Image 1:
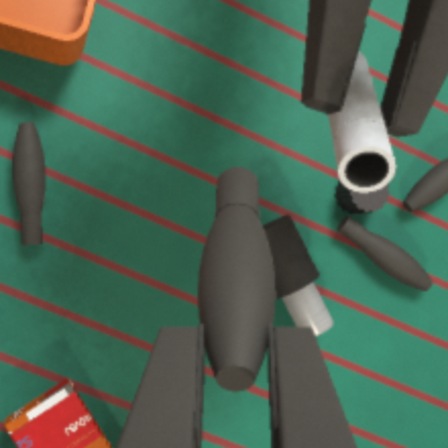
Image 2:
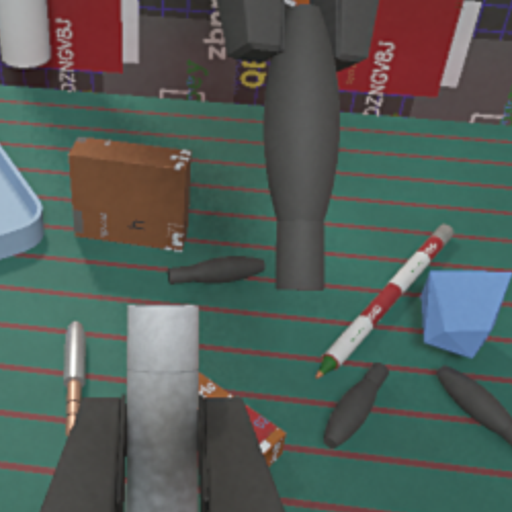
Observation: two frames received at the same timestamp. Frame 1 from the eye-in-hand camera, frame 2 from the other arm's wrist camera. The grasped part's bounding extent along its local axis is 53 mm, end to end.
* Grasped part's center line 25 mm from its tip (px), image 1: (236, 261)
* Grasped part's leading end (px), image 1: (237, 183)
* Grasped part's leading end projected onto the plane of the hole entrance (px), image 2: (299, 305)
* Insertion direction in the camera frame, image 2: [-0.01, 1.00, -0.04]
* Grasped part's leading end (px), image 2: (299, 290)
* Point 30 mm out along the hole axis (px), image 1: (388, 265)
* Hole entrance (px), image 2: (163, 305)
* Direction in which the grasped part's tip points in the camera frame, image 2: [-0.02, 1.00, -0.03]

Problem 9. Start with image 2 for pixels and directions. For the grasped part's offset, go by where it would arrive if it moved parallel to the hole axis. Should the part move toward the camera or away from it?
toward
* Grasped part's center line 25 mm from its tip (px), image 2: (301, 157)
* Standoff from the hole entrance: 3 mm
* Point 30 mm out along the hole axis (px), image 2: (164, 133)
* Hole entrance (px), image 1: (366, 169)

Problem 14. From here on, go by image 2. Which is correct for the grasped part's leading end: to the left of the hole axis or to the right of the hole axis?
Right

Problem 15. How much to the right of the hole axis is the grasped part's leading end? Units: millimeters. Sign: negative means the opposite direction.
24
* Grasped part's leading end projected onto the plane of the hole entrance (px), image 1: (237, 175)
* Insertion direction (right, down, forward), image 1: [0.02, -0.62, 0.79]

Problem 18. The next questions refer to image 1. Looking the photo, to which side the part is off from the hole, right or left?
Left

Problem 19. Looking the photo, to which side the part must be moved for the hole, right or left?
Right
